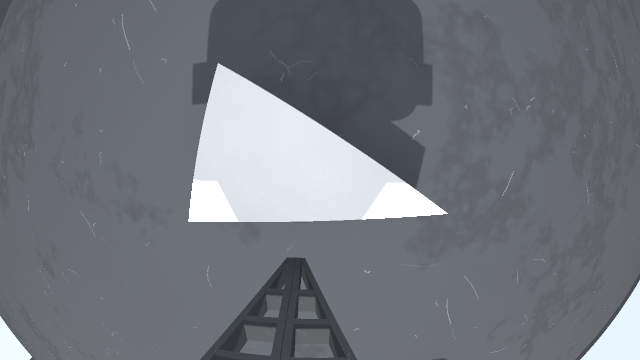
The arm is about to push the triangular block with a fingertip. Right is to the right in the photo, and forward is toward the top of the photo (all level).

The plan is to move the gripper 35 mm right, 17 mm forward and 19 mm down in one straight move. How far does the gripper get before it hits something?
All the way

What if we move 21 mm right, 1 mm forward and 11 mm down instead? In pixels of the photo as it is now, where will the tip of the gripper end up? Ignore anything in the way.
(337, 251)

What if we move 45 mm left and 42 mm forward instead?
(198, 182)

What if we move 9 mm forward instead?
(295, 248)

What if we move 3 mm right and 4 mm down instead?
(302, 260)
